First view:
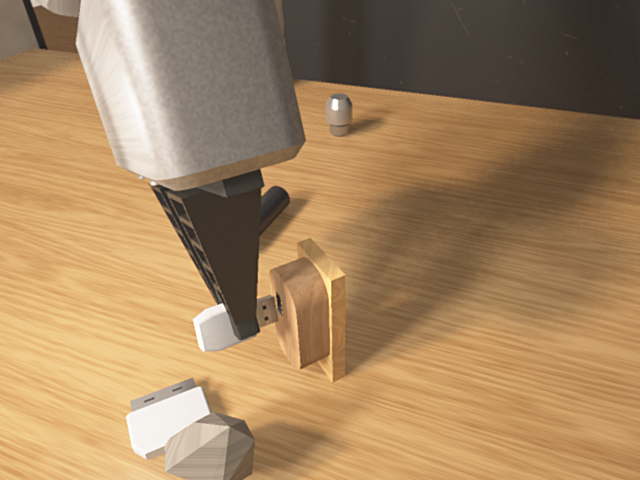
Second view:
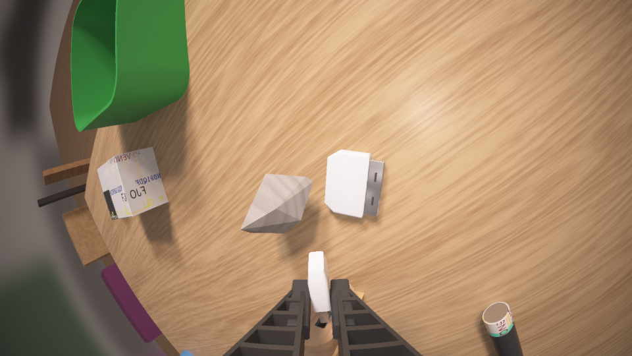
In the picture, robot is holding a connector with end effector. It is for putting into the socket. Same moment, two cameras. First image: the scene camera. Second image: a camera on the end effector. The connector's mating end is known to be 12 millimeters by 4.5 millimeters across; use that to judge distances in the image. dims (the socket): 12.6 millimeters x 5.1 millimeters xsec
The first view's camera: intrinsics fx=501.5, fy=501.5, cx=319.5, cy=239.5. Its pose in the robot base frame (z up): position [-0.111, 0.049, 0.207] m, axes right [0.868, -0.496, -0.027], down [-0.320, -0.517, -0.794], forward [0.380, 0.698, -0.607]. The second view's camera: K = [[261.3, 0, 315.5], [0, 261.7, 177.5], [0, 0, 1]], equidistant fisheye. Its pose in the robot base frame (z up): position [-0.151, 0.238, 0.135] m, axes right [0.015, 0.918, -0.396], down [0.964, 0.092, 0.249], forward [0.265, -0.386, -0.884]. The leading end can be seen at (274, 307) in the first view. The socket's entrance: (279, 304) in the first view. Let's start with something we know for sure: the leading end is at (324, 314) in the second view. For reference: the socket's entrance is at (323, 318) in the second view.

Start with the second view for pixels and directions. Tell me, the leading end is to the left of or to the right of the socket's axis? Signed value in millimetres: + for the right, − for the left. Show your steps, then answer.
Leading end at (324, 314), socket at (323, 318)
Gap along the axis ≈ 2.5 mm
Pushed straight in, it lands at (324, 317)
Its miss has a component of 0.7 px to the right
Scale that way ≈ 1.97 px/mm
Offset = 0.7 / 1.97 = 0.4 mm
Answer: 0.4
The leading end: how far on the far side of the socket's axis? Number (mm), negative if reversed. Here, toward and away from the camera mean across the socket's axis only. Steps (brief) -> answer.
The second view: leading end at (324, 314), socket at (323, 318)
The first view: leading end at (274, 307), socket at (279, 304)
Let g be the gap along the axis, d the offset away from the second view's camera, and s the offset to the right in the second view
s ≈ 0.3 mm
In the second view it looks 2.4 mm out along the axis: 0.69 g + 0.72 d = 2.4
In the first view it looks 0.7 mm across the axis (down is positive): 0.91 d - 0.42 s = 0.7
Solving: g = 2.5 mm, d = 0.9 mm
Answer: 0.9
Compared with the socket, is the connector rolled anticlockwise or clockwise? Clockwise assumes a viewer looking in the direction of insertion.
anticlockwise
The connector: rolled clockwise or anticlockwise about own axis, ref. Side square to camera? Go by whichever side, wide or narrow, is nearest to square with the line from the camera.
clockwise
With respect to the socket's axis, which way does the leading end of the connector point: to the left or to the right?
right
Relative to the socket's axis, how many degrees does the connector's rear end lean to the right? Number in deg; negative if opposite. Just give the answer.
-6
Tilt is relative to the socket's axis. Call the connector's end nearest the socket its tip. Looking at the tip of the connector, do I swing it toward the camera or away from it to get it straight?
Toward
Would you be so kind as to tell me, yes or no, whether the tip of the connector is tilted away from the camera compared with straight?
Yes
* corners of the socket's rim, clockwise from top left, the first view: (275, 290), (280, 297), (282, 317), (277, 310)
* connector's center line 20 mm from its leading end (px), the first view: (233, 322)
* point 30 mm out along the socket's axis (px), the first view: (216, 329)
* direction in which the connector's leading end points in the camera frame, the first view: [0.83, -0.25, 0.49]
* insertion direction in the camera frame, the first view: [0.87, -0.32, 0.38]
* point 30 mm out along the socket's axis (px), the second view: (324, 273)
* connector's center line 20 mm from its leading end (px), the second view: (320, 287)
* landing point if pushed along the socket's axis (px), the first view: (279, 305)
